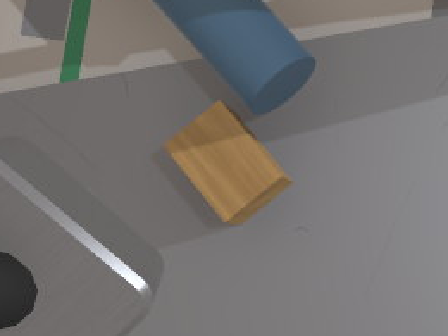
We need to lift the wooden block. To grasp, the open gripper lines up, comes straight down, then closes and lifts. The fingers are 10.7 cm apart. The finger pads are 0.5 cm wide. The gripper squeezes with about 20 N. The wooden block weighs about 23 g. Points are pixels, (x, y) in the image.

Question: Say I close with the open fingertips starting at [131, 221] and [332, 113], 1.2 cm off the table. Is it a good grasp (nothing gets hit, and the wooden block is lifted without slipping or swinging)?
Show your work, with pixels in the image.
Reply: Way in: clear.
The fingers overlap it by 1.4 cm from their tips.
Width at the pads: 3.3 cm
Once gripped, the pads press on it about 10° from head-on.
Weight: about 23 g
Center of mass: [230, 164], 0.1 cm horizontally from the middle of where it's gripped
The pads can hold that.
Answer: Yes.
